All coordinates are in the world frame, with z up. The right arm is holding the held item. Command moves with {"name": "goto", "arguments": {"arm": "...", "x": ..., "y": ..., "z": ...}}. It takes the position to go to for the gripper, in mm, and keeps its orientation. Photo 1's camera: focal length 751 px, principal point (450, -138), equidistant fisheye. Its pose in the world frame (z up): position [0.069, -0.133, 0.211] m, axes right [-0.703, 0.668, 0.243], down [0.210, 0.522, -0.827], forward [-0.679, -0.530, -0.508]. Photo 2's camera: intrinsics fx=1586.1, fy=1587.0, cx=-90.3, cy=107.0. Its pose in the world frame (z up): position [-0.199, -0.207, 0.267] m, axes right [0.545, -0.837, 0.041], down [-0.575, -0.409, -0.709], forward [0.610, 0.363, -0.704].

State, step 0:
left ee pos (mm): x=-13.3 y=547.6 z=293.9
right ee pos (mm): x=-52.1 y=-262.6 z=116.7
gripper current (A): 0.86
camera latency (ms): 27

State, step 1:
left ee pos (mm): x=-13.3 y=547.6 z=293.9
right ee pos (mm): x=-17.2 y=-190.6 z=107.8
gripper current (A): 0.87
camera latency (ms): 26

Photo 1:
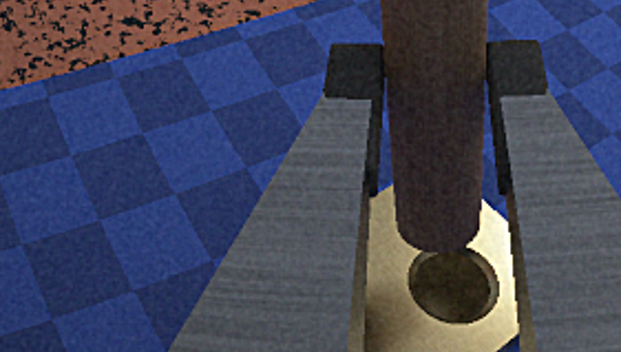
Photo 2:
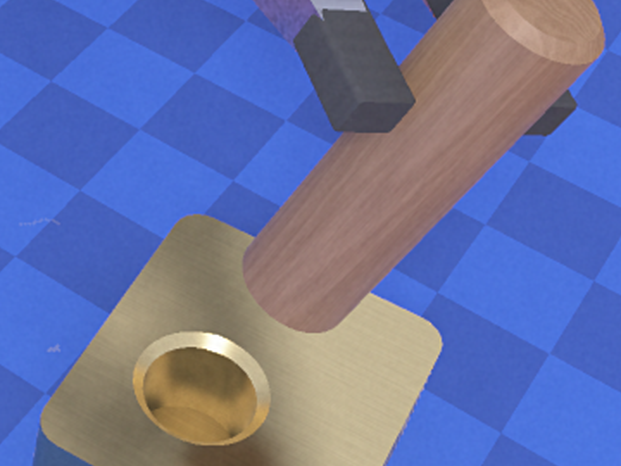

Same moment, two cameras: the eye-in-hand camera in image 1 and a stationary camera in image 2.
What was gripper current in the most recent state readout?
0.87 A
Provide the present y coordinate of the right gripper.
-190.6
